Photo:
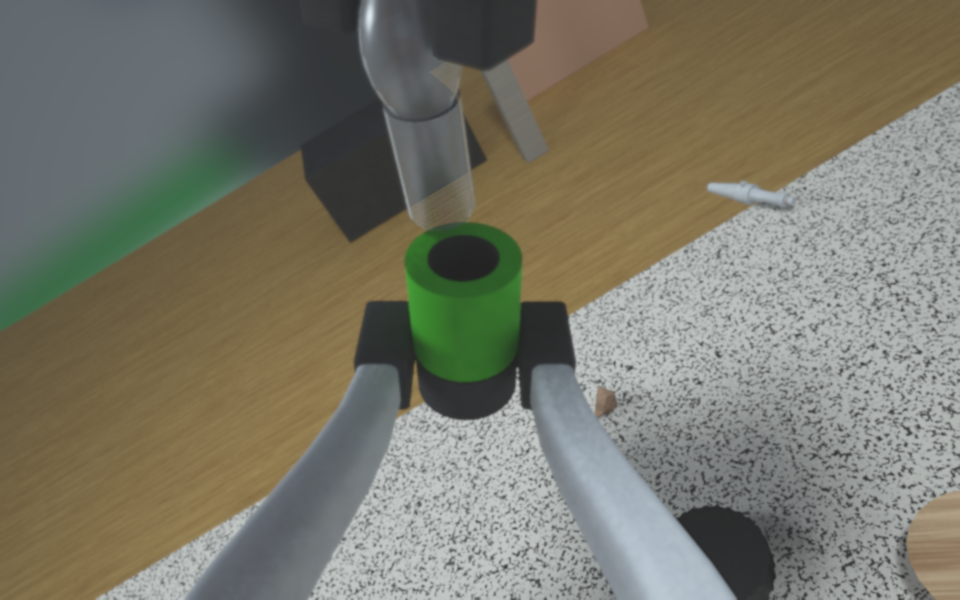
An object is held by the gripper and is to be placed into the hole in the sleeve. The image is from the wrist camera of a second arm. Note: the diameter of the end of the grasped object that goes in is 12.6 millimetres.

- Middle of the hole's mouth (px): (463, 257)
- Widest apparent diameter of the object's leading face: 63 px
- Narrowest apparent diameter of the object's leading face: 43 px
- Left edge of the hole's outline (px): (426, 258)
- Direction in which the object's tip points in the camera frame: [0.09, 0.63, 0.77]
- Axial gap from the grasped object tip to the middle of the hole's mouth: 2.6 mm
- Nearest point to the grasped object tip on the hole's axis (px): (463, 245)
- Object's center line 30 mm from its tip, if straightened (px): (433, 51)
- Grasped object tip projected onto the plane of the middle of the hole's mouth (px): (442, 219)

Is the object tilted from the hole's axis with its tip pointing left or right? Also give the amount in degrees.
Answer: Right, 5 degrees

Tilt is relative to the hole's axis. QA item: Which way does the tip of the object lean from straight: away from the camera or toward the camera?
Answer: The tip leans 7° away from the camera.

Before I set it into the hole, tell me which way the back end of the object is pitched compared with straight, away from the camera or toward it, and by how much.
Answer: Toward the camera by 7°

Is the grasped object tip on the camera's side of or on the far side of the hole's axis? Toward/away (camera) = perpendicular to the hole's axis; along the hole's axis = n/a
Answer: Far side

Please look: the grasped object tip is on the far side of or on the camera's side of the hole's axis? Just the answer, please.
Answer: Far side
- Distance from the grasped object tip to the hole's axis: 12.1 mm
